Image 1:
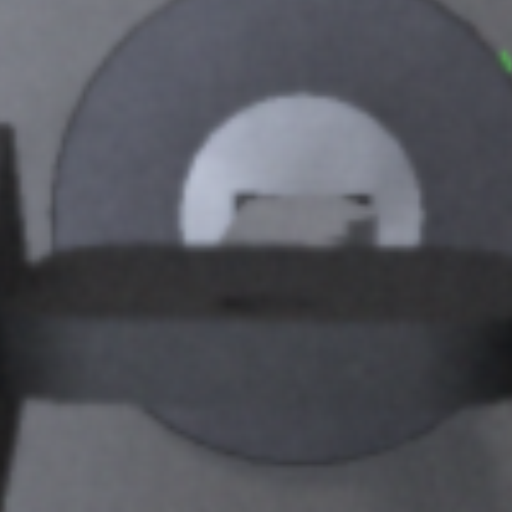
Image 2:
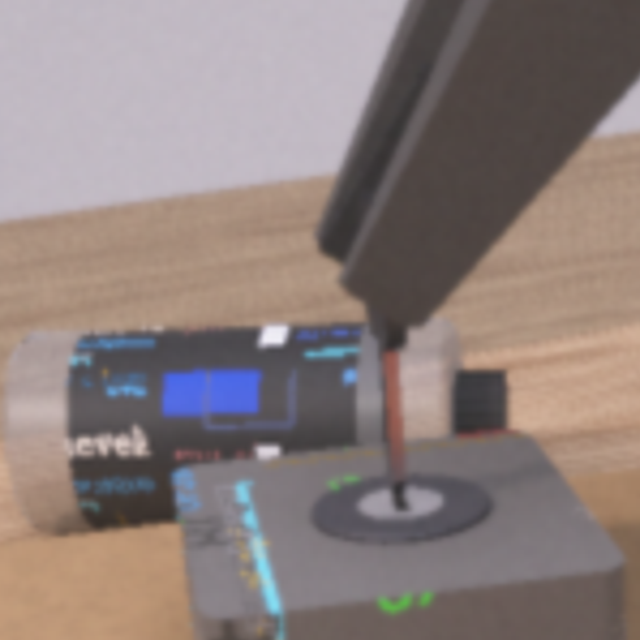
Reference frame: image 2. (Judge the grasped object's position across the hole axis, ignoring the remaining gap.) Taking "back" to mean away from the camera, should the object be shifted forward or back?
forward

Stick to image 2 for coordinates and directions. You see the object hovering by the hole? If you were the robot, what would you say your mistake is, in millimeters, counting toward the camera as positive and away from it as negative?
-1.0 mm

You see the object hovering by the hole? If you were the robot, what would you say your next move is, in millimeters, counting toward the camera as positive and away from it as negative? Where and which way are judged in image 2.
+1.0 mm
